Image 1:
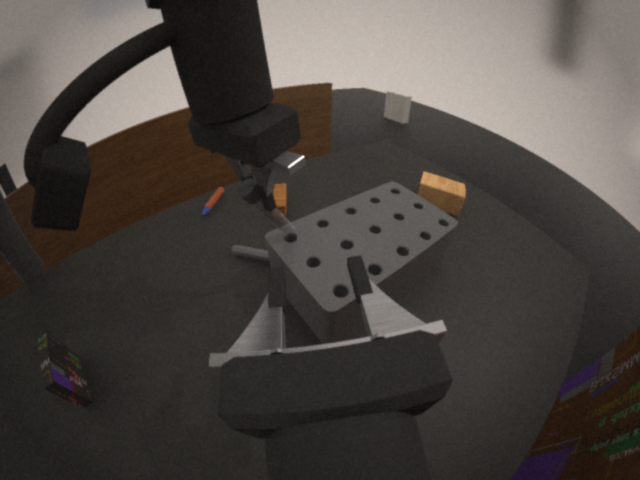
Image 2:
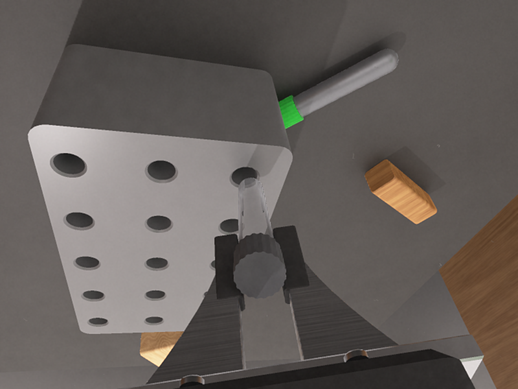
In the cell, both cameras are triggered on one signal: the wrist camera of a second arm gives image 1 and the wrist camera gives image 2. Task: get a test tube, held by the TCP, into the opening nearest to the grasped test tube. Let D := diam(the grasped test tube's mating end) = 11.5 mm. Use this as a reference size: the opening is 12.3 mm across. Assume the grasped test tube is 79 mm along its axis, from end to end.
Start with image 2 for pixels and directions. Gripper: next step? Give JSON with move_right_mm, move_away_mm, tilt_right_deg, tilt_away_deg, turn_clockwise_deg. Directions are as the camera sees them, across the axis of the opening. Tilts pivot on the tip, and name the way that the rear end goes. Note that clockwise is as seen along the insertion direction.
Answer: {"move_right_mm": -2.0, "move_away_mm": -1.5, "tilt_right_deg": 1, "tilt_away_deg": 30, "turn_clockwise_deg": 0}
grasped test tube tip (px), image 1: [289, 230]
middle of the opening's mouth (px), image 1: [290, 237]
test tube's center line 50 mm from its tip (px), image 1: [265, 206]
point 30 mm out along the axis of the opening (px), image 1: [288, 212]
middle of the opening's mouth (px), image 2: [244, 177]
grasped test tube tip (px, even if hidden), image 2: [250, 189]
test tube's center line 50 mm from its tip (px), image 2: [255, 232]
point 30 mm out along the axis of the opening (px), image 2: [251, 228]
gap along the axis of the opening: 6.3 mm
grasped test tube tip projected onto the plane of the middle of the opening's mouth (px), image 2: [249, 179]
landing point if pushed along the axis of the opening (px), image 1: [290, 235]
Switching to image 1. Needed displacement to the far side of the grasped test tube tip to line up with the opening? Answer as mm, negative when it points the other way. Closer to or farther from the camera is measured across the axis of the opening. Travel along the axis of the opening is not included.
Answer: -2.5
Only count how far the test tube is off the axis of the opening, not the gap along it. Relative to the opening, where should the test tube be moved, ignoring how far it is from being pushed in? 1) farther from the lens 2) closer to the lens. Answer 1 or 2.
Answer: 2
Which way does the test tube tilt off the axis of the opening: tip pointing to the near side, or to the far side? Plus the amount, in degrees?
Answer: far side, 23 degrees
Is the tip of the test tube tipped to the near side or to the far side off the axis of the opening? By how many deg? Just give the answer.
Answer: far side, 23 degrees
